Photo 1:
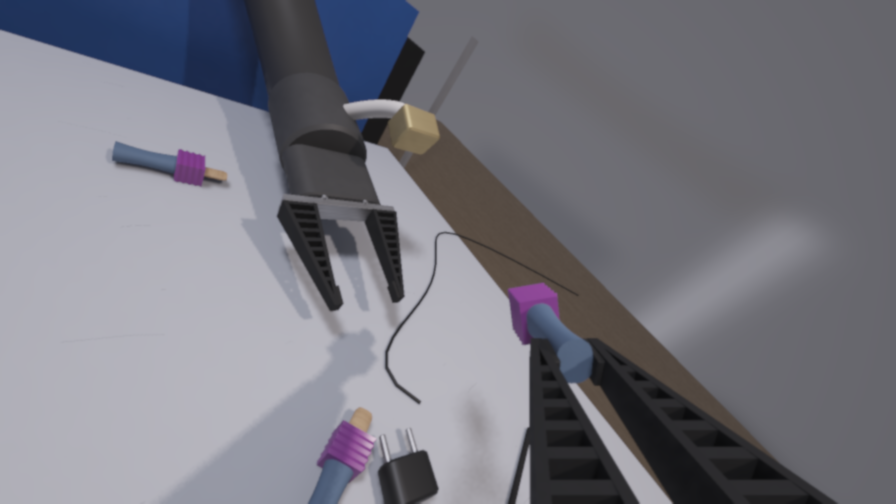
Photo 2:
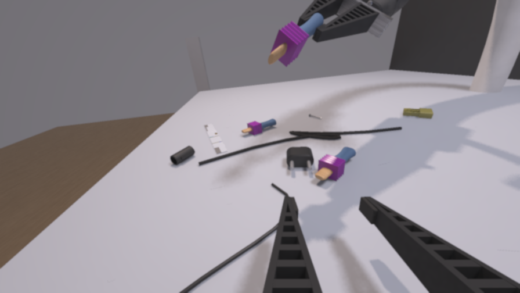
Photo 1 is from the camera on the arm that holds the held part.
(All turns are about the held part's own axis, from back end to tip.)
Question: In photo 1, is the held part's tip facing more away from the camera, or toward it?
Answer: Away

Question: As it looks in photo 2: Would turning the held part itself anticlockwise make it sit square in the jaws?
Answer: Yes

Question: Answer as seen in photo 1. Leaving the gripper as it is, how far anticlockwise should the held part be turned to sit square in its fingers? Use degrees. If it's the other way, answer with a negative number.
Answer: -9

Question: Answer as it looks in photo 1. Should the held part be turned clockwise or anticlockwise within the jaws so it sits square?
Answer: Clockwise
